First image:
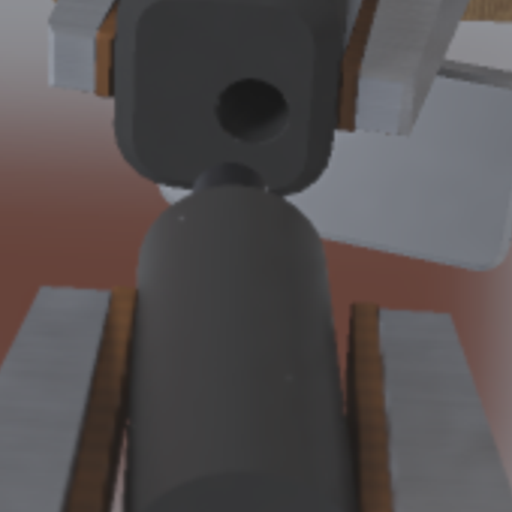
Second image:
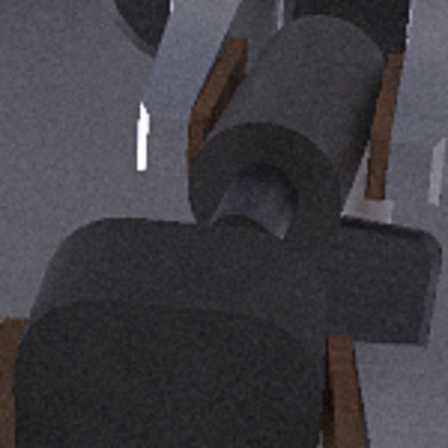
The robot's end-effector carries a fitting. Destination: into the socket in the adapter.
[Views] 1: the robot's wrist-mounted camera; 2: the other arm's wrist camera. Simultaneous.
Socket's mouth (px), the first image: (252, 111)
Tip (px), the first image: (230, 195)
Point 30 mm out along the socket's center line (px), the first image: (213, 275)
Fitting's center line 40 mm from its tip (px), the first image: (238, 478)
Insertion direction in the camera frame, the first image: [0.13, -0.41, 0.90]
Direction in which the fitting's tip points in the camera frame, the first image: [-0.01, -0.39, 0.92]
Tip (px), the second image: (238, 246)
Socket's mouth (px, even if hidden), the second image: (223, 335)
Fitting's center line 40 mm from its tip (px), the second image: (309, 104)
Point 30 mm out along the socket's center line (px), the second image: (247, 182)
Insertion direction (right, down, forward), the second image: [-0.13, 0.36, -0.92]
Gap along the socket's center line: 19 mm
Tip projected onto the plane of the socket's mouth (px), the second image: (222, 352)
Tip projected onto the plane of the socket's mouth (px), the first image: (253, 97)
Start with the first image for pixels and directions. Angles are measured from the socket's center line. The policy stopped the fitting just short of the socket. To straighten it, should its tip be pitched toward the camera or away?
Its tip should be pitched toward the camera.
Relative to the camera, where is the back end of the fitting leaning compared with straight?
Toward the camera
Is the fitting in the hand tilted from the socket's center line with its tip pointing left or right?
Left
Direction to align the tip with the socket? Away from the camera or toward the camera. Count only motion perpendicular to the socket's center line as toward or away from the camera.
Away
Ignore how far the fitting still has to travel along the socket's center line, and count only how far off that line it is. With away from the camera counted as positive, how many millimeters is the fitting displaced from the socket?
-2 mm
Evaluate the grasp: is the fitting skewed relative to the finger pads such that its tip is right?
No
